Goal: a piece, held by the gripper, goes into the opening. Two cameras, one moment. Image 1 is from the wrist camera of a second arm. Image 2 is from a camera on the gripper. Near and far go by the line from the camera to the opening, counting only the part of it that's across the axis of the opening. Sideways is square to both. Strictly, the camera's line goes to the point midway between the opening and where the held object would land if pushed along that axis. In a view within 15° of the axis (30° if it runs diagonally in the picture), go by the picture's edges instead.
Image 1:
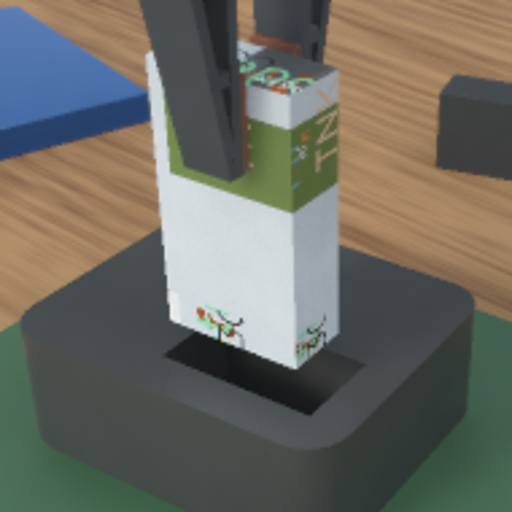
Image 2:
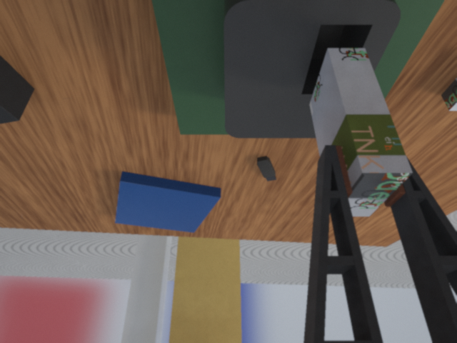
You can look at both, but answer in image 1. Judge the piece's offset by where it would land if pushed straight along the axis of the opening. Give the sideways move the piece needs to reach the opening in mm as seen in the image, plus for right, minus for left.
+2 mm
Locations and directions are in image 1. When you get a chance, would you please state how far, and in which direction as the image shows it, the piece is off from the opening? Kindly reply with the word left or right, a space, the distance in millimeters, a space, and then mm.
left 2 mm
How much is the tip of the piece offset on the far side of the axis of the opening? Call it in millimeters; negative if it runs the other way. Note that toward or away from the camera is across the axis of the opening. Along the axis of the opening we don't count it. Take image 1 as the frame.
2
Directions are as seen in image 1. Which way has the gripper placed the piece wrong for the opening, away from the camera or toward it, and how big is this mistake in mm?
Away from the camera, 2 mm.
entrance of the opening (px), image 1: (264, 360)
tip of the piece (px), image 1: (254, 329)
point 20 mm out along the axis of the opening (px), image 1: (261, 295)
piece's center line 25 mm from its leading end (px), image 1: (250, 245)
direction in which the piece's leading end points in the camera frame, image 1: [-0.05, 0.84, 0.54]
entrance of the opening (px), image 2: (332, 63)
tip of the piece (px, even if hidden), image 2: (334, 78)
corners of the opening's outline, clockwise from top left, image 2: (320, 24), (372, 24), (342, 94), (301, 94)
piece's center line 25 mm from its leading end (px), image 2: (343, 112)
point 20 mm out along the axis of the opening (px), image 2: (340, 88)
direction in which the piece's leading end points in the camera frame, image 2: [0.00, -0.85, 0.53]
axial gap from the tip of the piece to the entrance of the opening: 9 mm
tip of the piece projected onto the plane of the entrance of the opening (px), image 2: (331, 67)
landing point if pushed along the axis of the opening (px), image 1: (255, 356)
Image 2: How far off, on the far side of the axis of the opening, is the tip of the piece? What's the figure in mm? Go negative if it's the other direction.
3
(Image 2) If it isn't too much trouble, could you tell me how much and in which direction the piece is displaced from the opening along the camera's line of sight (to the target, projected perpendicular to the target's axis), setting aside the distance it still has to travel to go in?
3 mm away from the camera
